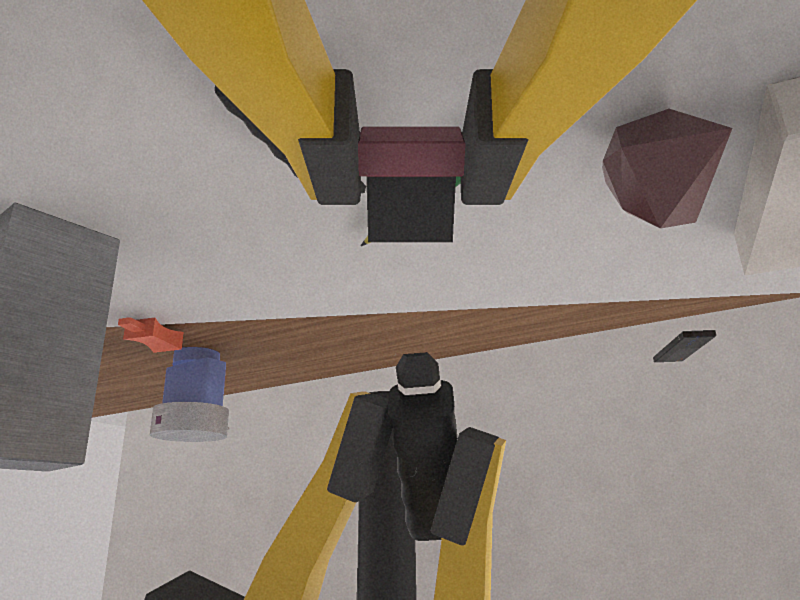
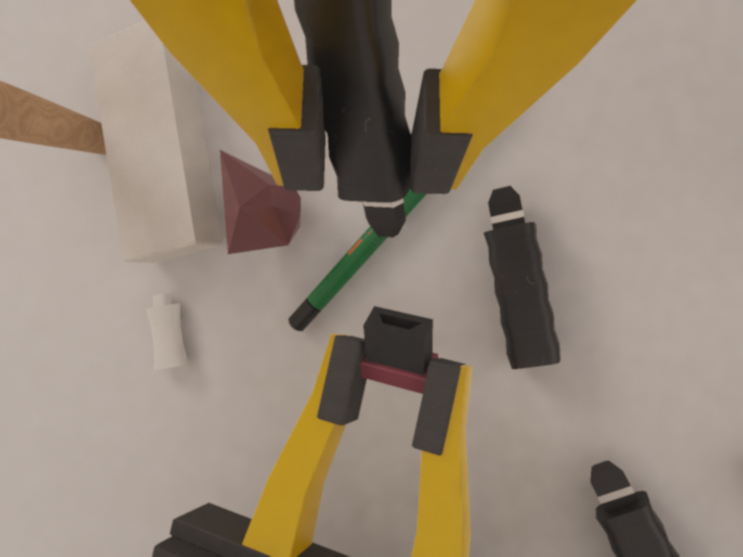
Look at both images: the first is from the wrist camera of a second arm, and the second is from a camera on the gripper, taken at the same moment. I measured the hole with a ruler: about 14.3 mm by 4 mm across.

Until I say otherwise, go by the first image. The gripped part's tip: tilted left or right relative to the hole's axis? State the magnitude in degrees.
7° left
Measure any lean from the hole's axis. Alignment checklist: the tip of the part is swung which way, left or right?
left
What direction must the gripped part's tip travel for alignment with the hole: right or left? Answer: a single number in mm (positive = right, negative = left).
-2
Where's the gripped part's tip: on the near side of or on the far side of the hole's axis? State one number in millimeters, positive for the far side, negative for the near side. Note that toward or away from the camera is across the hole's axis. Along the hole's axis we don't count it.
-2
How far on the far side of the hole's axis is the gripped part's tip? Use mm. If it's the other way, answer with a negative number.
-2
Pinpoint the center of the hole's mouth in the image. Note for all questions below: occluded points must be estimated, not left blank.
x=410, y=234
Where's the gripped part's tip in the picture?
x=415, y=354
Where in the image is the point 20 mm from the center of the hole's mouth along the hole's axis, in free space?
x=409, y=306
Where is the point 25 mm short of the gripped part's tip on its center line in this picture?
x=424, y=426
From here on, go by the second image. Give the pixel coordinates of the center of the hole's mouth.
x=398, y=322
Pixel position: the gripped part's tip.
x=386, y=235
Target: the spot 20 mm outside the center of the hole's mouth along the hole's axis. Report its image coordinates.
x=396, y=271
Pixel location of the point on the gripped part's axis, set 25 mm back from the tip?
x=370, y=150
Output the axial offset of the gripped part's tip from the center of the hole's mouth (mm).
34
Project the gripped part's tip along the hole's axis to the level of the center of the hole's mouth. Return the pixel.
x=391, y=325
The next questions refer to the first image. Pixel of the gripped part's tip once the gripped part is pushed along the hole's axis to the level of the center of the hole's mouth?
x=417, y=237
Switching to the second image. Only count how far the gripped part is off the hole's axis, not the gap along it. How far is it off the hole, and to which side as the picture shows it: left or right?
2 mm to the left
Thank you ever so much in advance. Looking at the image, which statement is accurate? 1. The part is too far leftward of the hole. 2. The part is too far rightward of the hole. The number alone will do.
1
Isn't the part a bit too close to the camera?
Yes
